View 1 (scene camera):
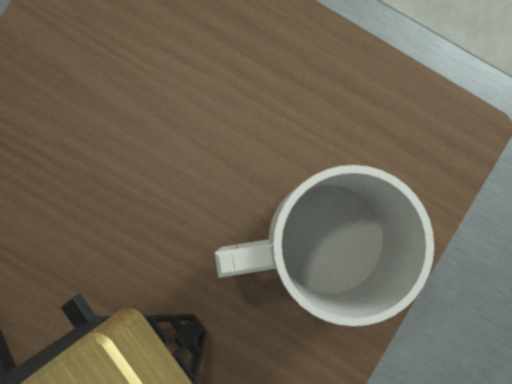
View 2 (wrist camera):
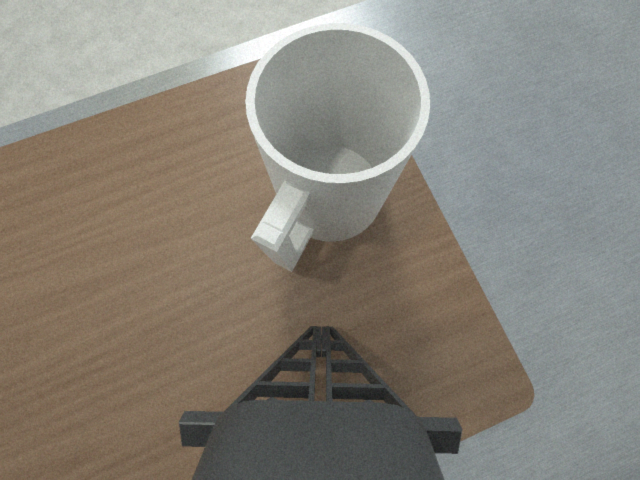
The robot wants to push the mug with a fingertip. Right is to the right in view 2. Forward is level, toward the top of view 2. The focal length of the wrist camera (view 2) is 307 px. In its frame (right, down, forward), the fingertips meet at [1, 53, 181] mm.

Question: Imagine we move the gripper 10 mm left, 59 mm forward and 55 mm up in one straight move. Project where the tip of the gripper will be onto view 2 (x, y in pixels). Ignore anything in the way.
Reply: [299, 203]

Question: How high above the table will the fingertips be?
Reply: 69 mm

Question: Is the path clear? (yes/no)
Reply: no
